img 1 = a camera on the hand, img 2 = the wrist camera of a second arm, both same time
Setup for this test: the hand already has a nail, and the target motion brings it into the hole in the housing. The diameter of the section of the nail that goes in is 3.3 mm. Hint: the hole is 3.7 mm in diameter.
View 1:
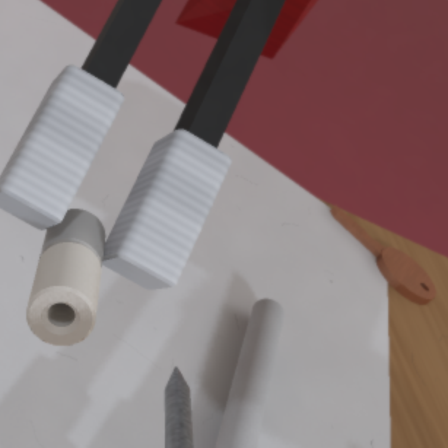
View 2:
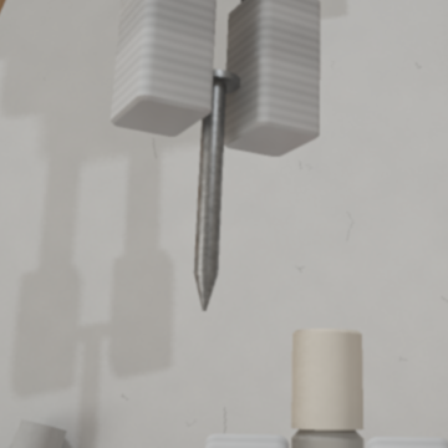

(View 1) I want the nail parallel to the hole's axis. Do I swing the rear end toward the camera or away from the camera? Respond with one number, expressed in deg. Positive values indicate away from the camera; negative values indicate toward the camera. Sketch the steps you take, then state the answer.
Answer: If it were straight, the nail would be seen about 36° from end-on
It's seen about 35° from end-on
Its rear end leans 36 - 35 = 1° toward the camera, so its leading end points away from the camera
Answer: 1
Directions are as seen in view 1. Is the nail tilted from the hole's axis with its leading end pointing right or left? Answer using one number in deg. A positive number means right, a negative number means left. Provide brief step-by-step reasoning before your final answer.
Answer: Leading end at [176, 368]
10 mm back along its center line: [178, 418]
If it were straight, that would be at [177, 419]
The difference has a component of 0.5 px right
At about 8.3 px/mm, that's 0.5 / 8.3 = 0.1 mm
Its rear end leans asin(0.1 / 10) = 1° that way, so its leading end points left
Answer: -1
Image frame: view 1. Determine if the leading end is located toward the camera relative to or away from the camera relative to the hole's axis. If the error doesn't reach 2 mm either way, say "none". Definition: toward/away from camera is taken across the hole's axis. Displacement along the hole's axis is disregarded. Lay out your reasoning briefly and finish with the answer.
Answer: View 1: leading end at [176, 368], hole at [60, 318]
View 2: leading end at [204, 311], hole at [327, 331]
Let g be the gap along the axis, d the offset away from view 1's camera, and s the offset to the right in view 1
s ≈ 15.7 mm
In view 1 it looks 3.7 mm out along the axis: 0.56 g + 0.82 d - 0.1 s = 3.7
In view 2 it looks 2.4 mm out along the axis: 1.0 g - 0.07 d + 0.04 s = 2.4
Solving: g = 2.1 mm, d = 5.0 mm
Answer: away
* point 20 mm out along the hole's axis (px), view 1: [41, 420]
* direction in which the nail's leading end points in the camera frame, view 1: [0.03, -0.32, 0.95]
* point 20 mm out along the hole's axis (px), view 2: [326, 186]
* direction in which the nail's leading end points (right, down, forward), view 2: [-0.02, 0.96, -0.30]
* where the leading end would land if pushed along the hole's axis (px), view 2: [203, 328]
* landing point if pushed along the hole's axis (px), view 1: [176, 358]
